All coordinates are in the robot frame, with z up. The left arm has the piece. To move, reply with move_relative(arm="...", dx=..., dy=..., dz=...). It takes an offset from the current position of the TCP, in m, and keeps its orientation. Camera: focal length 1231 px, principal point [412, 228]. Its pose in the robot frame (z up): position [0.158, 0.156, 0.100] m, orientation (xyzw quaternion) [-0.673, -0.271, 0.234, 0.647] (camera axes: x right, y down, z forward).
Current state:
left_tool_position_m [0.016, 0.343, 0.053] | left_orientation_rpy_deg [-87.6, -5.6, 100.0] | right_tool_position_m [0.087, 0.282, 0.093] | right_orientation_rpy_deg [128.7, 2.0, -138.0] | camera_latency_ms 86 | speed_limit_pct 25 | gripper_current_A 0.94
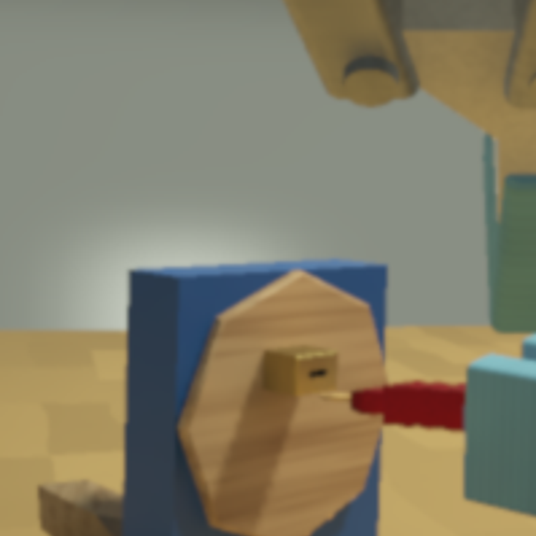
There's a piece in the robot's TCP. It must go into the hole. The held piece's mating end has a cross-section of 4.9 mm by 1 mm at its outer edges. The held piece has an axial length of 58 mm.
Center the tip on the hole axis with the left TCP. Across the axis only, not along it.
move_relative(arm="left", dx=0.000, dy=0.001, dz=0.004)

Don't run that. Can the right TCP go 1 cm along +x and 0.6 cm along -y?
move_relative(arm="right", dx=0.010, dy=-0.006, dz=0.000)
